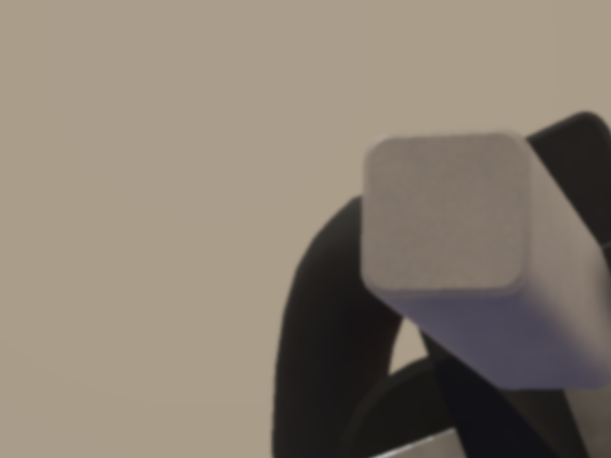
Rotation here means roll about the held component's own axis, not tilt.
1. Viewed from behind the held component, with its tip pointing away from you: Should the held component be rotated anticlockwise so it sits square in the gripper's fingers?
No
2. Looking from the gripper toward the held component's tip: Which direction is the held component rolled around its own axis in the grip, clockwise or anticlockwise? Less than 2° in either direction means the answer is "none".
Anticlockwise
